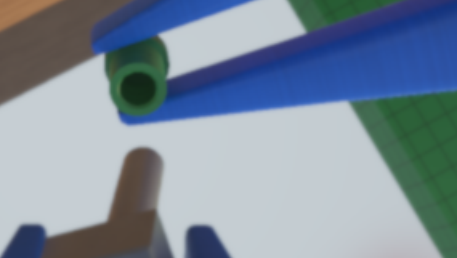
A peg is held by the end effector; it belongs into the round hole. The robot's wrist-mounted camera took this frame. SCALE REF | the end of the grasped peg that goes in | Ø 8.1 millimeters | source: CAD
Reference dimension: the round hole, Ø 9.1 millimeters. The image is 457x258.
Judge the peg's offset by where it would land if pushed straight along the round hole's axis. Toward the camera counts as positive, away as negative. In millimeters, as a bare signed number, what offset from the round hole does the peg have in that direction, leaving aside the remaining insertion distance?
6.3

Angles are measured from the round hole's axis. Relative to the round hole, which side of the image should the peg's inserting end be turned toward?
Left

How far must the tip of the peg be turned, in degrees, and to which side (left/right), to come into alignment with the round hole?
6 degrees, left

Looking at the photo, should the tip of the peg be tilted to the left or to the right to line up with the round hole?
To the left.

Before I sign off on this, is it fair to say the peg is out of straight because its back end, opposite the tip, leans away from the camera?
No
